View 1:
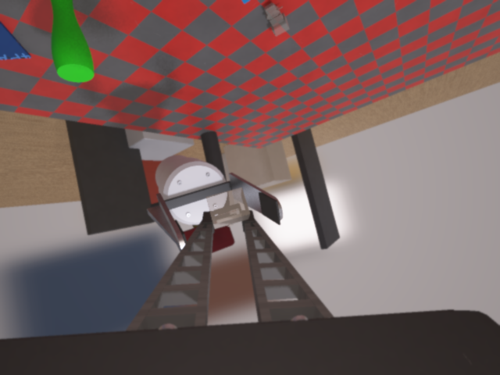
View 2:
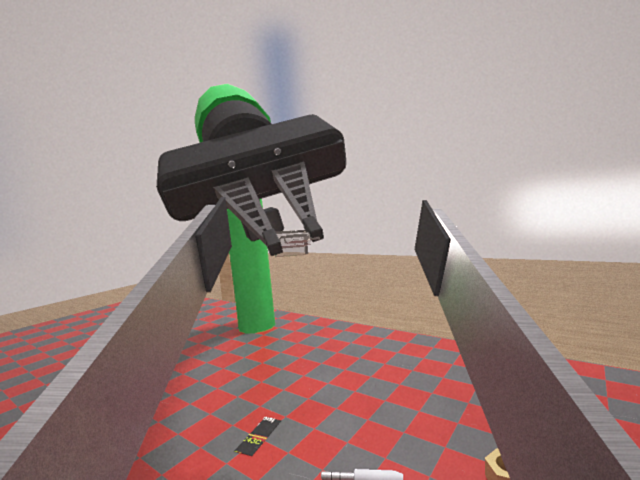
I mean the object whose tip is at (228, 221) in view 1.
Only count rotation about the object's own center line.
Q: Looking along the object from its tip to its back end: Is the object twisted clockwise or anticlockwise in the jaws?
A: Clockwise

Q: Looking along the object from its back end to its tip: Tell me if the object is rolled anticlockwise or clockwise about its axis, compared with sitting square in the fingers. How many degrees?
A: Anticlockwise, 14.5°

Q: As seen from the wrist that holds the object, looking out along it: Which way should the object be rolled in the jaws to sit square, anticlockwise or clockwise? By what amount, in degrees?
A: Clockwise, 14.5°

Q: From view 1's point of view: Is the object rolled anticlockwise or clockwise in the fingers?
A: Anticlockwise
